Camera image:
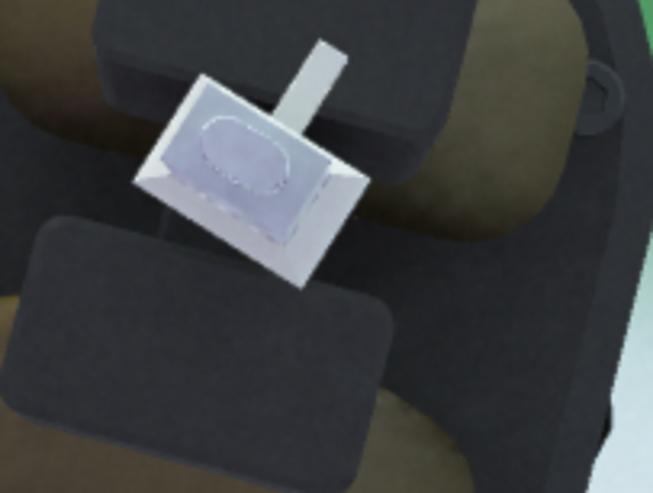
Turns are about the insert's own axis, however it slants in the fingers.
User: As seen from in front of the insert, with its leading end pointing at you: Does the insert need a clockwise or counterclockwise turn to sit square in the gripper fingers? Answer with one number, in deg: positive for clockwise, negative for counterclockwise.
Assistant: -17.6

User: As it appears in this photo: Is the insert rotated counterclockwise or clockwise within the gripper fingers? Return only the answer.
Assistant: Clockwise
